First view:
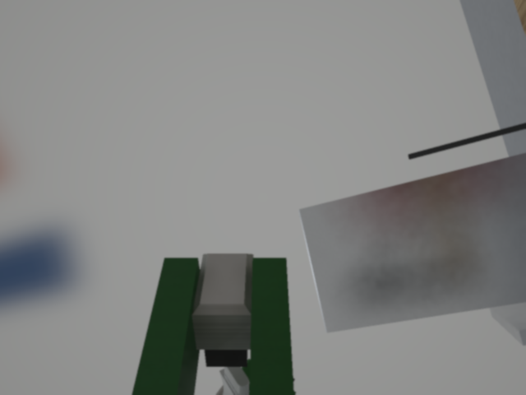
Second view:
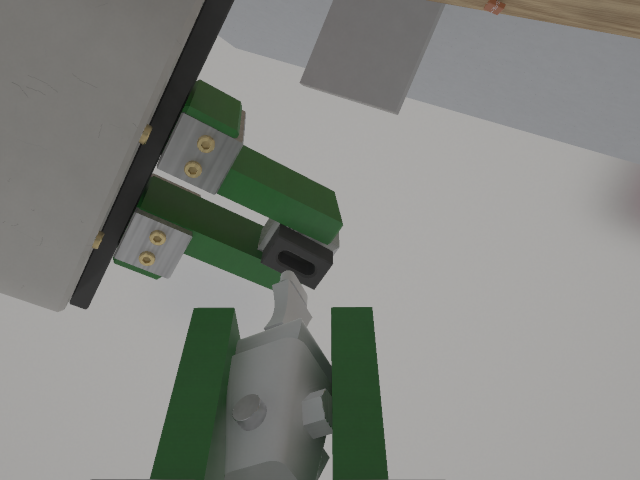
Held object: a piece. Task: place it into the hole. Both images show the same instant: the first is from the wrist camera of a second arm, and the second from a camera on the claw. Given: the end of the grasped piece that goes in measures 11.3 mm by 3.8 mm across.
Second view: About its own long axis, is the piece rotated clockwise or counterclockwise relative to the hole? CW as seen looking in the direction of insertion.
Clockwise

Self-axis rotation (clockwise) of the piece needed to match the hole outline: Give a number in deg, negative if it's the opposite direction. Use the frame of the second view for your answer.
-33

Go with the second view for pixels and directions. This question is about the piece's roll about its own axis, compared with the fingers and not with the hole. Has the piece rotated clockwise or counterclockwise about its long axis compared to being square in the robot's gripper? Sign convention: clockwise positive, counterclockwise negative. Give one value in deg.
-25

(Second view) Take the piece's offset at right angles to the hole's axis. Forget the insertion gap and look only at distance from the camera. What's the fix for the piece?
Move it away from the camera.

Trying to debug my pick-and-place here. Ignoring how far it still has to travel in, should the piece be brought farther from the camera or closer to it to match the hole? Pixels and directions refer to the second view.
Farther

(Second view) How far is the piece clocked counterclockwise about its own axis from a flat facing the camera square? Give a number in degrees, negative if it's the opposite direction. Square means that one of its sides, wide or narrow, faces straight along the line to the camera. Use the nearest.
33

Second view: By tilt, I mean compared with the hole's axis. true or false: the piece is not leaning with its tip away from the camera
true

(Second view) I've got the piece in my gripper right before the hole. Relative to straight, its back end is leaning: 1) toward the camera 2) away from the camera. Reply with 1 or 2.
2

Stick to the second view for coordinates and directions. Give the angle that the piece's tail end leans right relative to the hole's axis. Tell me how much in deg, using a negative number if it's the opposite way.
-1
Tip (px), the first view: (236, 371)
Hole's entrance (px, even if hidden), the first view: (229, 338)
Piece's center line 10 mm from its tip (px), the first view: (236, 390)
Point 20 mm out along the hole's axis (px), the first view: (232, 380)
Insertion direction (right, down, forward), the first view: [0.00, -0.84, -0.55]
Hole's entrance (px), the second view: (296, 264)
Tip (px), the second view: (294, 285)
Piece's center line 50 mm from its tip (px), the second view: (273, 449)
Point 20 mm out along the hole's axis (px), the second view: (292, 304)
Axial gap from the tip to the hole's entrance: 14 mm
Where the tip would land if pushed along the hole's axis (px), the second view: (297, 258)
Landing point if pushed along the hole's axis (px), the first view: (234, 341)

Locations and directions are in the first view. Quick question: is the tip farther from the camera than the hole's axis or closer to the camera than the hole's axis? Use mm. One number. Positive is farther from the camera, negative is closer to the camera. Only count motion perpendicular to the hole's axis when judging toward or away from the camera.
-1
